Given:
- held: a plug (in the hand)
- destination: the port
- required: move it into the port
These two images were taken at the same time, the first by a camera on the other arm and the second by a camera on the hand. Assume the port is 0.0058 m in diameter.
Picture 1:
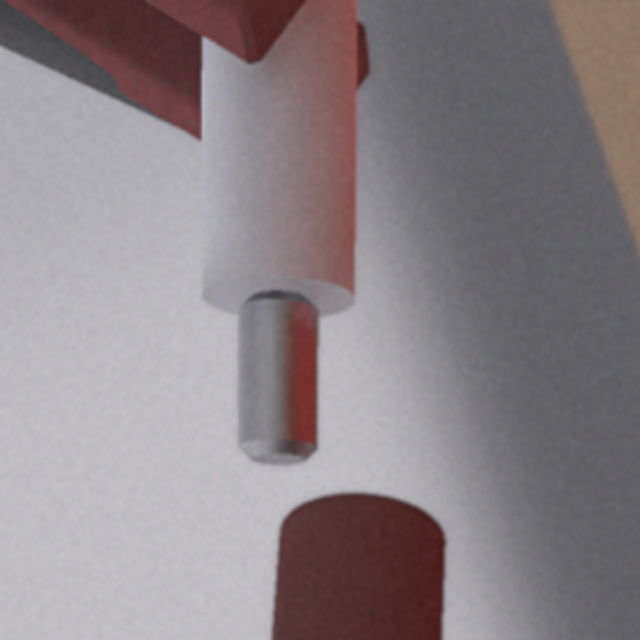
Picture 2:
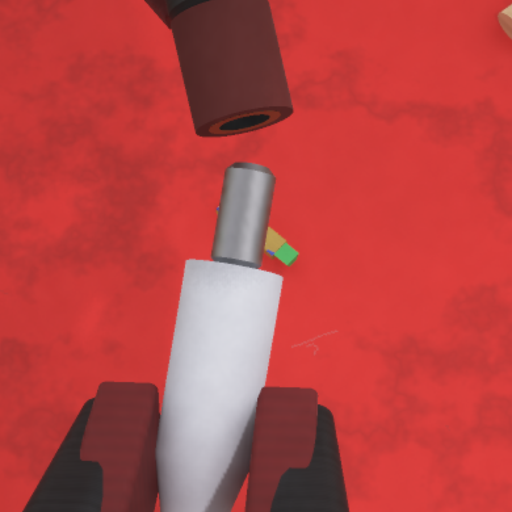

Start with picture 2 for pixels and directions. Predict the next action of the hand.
Swing the plug's rear end 23 degrees right, pivoting on its tip. Shift the plug 6.0 mm to the far side. Then slide it straight in.
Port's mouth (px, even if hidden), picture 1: (362, 538)
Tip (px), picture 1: (278, 460)
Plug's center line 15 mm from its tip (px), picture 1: (279, 240)
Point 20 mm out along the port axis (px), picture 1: (376, 297)
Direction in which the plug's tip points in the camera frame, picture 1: [0.00, 1.00, -0.05]
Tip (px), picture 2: (252, 166)
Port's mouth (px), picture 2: (244, 122)
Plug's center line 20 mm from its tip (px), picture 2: (220, 352)
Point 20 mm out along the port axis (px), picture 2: (284, 298)
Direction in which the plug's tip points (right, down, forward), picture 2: [0.17, -0.99, -0.04]
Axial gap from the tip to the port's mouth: 6.0 mm
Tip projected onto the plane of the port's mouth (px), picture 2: (239, 110)
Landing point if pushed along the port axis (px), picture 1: (272, 535)
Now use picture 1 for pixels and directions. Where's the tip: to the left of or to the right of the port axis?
Left
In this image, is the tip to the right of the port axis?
No
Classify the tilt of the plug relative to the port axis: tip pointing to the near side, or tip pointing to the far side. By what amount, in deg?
Far side, 22 degrees
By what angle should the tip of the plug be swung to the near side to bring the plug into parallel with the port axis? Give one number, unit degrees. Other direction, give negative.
22
